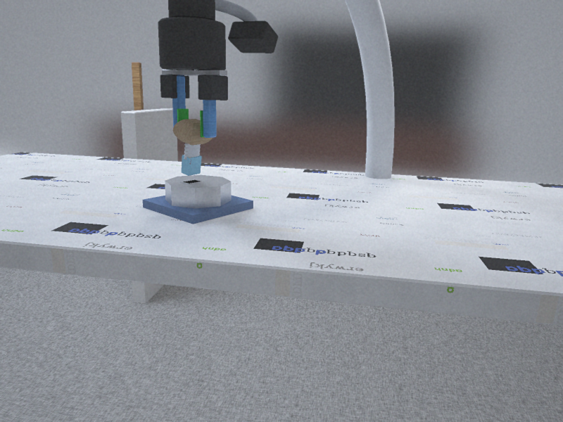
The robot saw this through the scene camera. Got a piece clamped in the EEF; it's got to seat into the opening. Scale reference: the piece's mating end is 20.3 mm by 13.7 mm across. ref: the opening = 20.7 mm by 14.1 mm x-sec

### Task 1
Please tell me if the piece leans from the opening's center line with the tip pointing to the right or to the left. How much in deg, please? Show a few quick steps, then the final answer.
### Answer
Tip at (190, 173)
50 mm back along its center line: (193, 135)
If it were straight, that would be at (189, 134)
The difference has a component of 3.5 px to the right
At about 0.81 px/mm, that's 3.5 / 0.81 = 4.3 mm
Its rear end leans asin(4.3 / 50) = 5° that way, so its tip points to the left
Final answer: left, 5°

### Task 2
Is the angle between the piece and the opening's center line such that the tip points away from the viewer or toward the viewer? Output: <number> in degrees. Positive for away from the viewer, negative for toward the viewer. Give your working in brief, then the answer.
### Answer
If it were straight, the piece would be seen about 79° from end-on
It's seen about 71° from end-on
Its rear end leans 79 - 71 = 8° toward the viewer, so its tip points away from the viewer
Final answer: +8
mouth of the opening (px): (192, 181)
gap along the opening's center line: 11.4 mm
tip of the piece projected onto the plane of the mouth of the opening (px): (190, 181)
